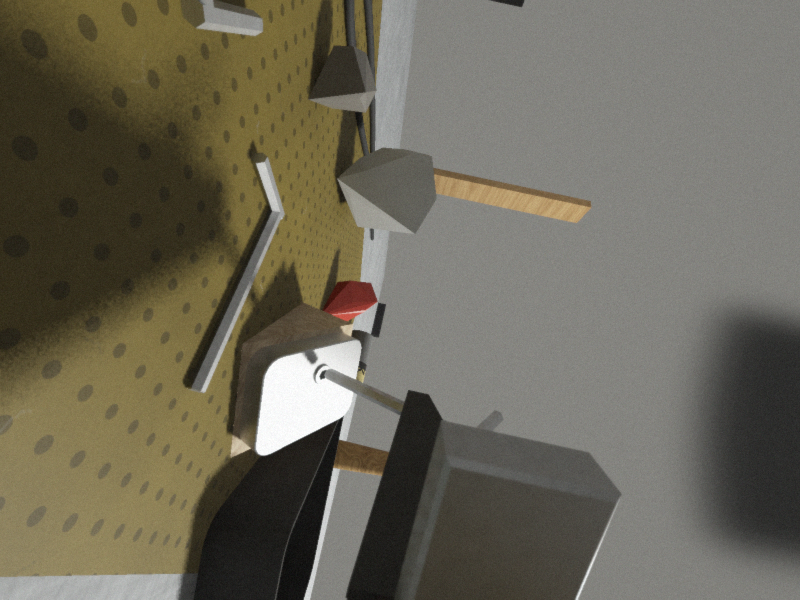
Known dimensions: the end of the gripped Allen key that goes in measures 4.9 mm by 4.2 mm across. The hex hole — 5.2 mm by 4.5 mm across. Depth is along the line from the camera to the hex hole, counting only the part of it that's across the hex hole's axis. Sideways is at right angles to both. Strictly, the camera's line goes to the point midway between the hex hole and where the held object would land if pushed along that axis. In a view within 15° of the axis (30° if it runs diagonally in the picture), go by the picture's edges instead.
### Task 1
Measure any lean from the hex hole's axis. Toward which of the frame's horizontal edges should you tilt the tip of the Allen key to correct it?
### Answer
Toward the top edge
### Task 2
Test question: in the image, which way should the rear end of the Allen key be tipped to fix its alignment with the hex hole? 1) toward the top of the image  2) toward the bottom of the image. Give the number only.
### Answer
2
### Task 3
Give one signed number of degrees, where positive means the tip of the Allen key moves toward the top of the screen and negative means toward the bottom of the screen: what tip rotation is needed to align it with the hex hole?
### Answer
3
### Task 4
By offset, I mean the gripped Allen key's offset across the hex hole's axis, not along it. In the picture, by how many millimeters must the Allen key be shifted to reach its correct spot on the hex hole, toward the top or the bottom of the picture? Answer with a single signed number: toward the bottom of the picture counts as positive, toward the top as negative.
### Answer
+2 mm
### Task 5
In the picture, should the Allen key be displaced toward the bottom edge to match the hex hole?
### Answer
Yes
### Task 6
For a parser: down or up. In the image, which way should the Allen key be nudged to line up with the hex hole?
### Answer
down
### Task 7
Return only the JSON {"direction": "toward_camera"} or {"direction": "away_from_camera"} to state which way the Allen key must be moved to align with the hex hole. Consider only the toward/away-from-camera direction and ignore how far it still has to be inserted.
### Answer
{"direction": "away_from_camera"}
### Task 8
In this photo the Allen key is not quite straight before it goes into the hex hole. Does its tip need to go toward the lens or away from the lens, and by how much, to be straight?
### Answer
Toward the lens, 5°
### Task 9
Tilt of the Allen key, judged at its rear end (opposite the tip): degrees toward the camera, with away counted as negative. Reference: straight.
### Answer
5°
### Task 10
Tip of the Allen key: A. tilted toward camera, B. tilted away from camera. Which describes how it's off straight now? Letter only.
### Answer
B
